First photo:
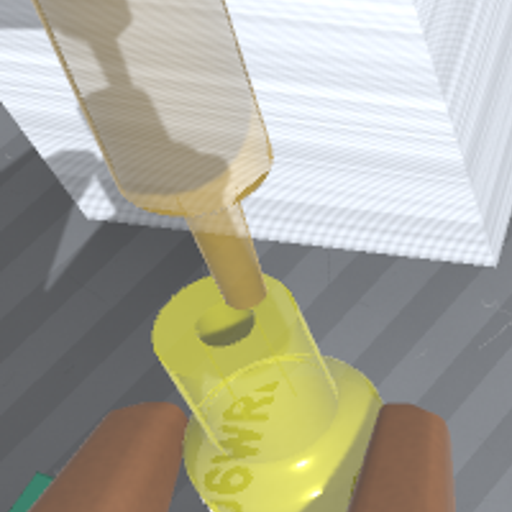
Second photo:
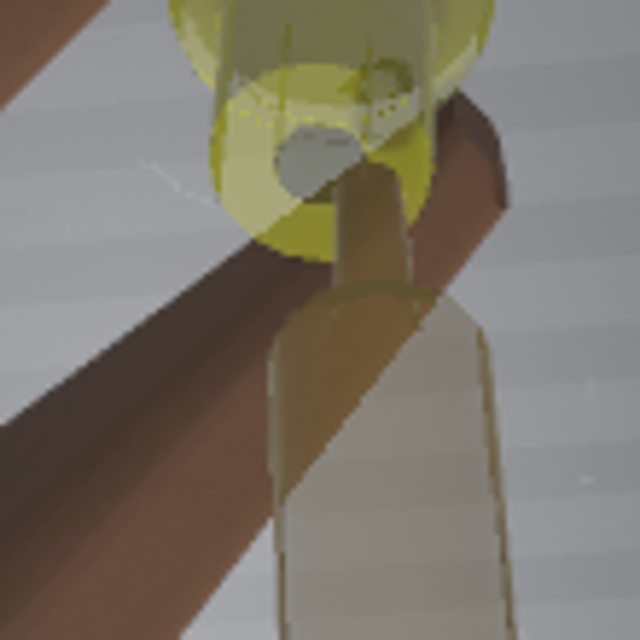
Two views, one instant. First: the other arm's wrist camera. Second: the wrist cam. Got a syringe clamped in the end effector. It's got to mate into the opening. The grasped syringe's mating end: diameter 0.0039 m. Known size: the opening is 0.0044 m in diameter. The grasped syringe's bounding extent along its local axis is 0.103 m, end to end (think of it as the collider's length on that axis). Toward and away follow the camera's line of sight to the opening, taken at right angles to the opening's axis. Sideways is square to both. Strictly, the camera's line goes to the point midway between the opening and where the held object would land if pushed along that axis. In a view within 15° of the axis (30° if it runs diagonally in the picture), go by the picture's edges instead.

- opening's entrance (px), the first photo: (225, 323)
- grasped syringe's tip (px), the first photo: (245, 293)
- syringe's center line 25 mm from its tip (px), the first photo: (137, 14)
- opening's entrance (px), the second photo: (320, 164)
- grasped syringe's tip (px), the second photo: (368, 189)
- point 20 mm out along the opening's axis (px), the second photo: (305, 435)
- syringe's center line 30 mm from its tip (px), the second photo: (397, 634)
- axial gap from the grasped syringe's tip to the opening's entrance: 1.6 mm
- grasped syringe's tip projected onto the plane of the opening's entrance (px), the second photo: (369, 168)
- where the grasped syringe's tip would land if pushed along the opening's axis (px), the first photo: (252, 307)
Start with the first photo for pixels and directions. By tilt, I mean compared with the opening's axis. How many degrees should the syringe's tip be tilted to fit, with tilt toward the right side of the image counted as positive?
4°
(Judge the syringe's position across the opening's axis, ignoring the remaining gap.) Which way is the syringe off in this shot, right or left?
It's off to the right.
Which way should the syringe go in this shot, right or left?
It should go left.
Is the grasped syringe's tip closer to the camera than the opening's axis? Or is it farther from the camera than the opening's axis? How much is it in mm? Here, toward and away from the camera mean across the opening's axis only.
farther, 0.4 mm
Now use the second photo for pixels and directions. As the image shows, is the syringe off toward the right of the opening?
Yes
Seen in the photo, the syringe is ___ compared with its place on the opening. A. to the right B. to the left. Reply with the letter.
A
